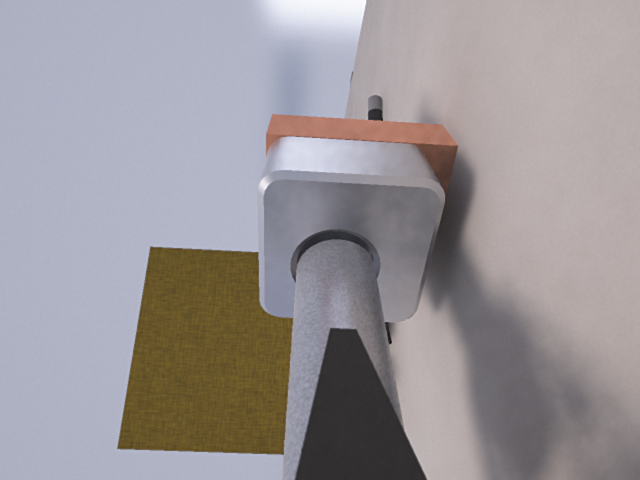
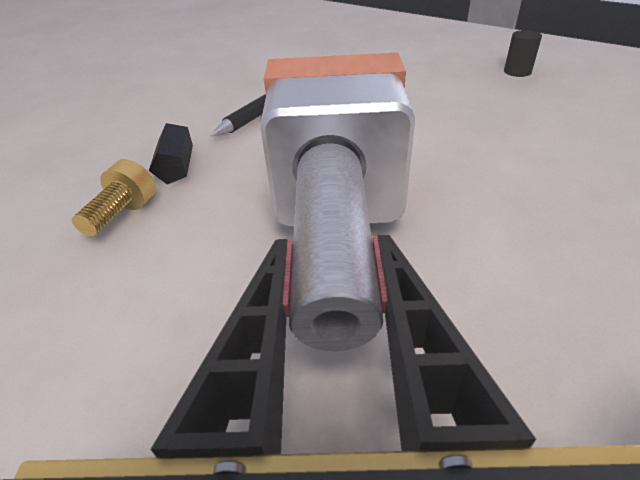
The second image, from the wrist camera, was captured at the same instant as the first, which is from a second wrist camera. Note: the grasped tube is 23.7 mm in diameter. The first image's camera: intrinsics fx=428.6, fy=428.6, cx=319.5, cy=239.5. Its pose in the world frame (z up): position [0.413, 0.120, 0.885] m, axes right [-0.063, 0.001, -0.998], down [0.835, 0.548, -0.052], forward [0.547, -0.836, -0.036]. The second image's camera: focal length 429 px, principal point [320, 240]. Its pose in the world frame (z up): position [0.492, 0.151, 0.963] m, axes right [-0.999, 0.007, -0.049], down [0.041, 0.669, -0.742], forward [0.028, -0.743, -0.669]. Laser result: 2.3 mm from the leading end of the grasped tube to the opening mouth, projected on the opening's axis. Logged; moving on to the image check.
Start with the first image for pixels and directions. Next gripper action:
It's lined up and straight, so guide it straight in.
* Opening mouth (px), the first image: [335, 267]
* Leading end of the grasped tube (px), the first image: [335, 272]
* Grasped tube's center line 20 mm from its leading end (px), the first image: [338, 318]
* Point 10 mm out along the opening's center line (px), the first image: [336, 288]
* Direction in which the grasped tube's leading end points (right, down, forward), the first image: [0.00, -0.55, 0.84]
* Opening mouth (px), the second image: [329, 168]
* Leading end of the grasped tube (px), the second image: [329, 172]
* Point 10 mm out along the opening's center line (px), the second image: [329, 183]
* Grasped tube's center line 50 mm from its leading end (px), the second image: [333, 269]
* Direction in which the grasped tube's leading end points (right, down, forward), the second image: [-0.01, -0.67, 0.74]
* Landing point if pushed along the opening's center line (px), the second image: [329, 168]
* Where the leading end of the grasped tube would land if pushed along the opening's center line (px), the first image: [335, 267]
